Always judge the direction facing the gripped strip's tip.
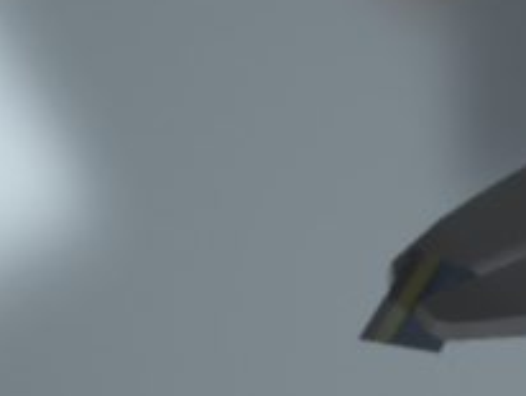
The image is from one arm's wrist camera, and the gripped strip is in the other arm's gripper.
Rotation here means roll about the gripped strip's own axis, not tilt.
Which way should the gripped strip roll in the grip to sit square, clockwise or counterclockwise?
clockwise
